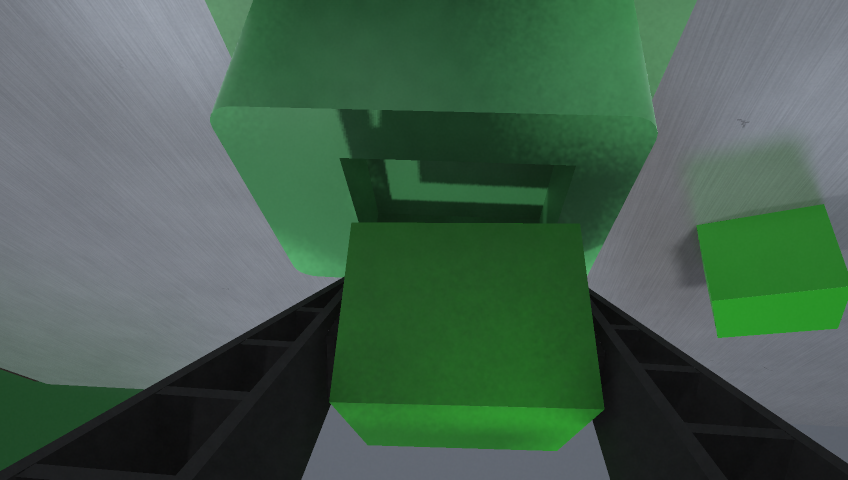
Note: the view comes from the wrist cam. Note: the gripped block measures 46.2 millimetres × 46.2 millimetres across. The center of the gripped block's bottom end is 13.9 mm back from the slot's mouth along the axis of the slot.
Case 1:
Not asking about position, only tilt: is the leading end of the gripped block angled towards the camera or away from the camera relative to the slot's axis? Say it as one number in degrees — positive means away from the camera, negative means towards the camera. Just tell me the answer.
0
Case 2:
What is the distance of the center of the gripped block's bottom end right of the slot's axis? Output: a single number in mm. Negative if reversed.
2.4
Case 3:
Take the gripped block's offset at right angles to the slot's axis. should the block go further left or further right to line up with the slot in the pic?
further left
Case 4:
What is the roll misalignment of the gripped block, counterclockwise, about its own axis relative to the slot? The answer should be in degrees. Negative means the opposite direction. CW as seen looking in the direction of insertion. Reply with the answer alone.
0
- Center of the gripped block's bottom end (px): (462, 273)
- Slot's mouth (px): (455, 223)
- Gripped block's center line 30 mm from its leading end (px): (462, 400)
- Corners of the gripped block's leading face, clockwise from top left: (351, 222), (580, 223), (545, 311), (379, 308)
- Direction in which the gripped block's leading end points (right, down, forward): [0.04, -0.87, 0.50]
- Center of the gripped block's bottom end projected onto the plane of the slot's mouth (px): (464, 224)
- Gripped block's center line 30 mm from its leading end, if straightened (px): (456, 400)
